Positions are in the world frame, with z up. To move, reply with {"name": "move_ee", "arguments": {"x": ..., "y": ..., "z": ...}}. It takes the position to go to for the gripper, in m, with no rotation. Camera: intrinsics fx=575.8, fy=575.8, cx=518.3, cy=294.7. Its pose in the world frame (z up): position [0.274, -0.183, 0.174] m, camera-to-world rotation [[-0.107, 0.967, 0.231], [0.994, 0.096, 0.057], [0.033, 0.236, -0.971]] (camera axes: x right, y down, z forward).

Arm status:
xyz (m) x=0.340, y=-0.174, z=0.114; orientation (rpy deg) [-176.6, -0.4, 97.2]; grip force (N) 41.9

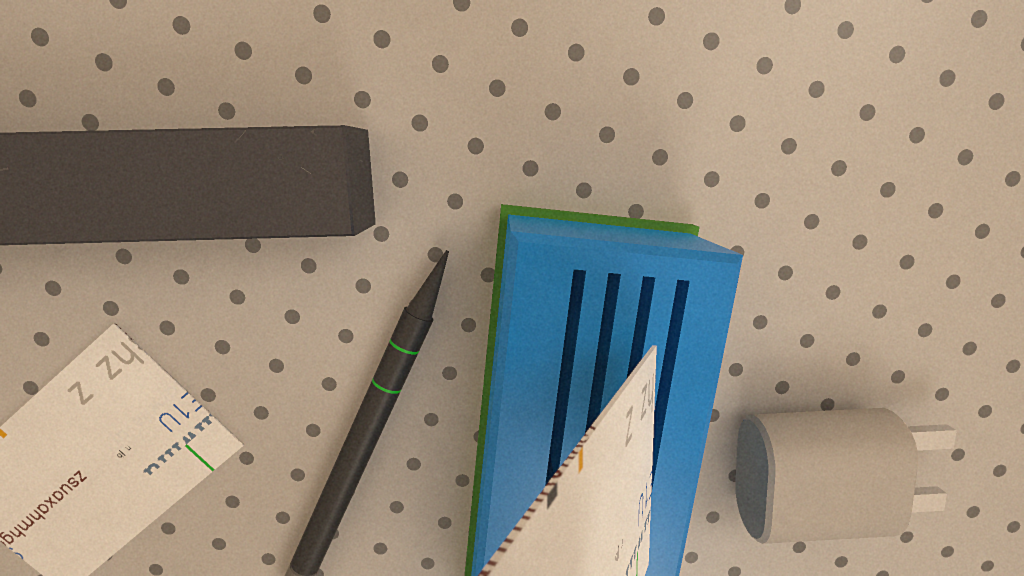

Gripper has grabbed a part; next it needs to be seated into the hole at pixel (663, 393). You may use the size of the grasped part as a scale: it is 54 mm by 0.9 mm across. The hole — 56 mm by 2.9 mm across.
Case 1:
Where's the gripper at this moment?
x=0.340, y=-0.174, z=0.114

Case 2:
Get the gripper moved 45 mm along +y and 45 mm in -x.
{"name": "move_ee", "arguments": {"x": 0.295, "y": -0.129, "z": 0.114}}
